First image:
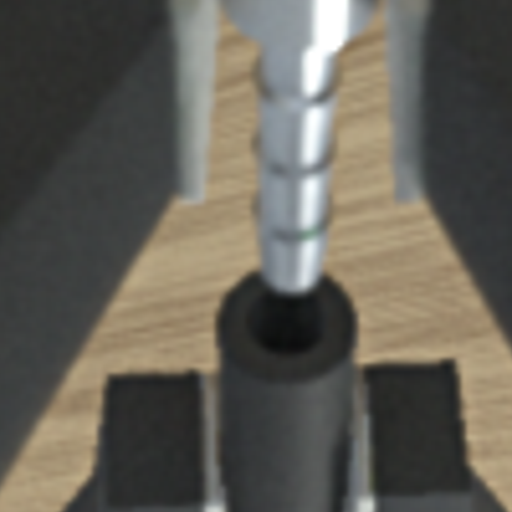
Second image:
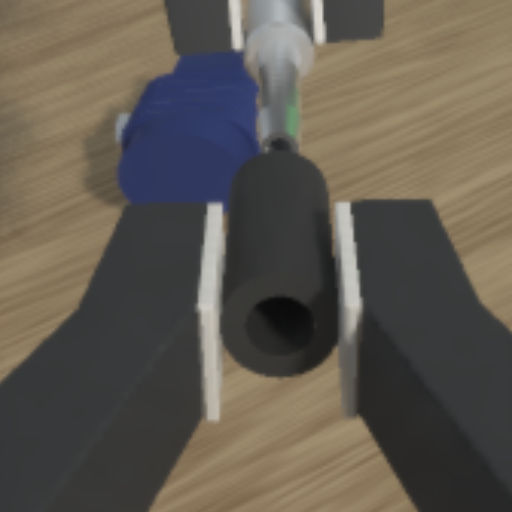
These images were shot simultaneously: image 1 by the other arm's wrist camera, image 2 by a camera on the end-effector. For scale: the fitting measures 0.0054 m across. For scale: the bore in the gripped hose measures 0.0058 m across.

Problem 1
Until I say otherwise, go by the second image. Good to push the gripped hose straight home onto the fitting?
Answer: No. Shift the gripped hose 1.0 mm to the near side. Then guide it straight on.
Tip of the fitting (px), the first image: [291, 263]
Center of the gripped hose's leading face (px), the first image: [287, 320]
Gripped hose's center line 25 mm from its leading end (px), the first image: [283, 489]
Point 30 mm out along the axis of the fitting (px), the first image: [285, 467]
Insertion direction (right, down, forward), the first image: [0.02, -0.63, -0.78]
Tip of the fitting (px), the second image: [279, 149]
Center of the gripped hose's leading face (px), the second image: [279, 195]
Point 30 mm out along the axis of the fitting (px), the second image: [280, 293]
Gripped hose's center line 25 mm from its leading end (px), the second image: [280, 319]
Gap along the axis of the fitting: 9.0 mm
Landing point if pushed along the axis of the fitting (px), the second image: [278, 157]
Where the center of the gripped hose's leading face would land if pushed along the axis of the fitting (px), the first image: [289, 251]
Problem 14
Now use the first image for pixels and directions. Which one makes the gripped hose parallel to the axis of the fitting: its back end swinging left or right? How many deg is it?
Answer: Left, 0.2°
